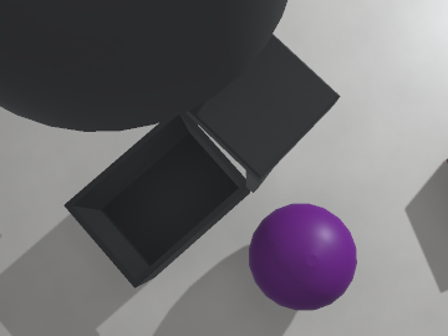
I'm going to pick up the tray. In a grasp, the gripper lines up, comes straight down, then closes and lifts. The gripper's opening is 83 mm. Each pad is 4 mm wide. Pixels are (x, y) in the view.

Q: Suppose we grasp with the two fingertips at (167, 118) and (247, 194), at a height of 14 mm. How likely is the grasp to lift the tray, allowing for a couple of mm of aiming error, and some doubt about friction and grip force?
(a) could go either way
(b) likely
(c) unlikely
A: a
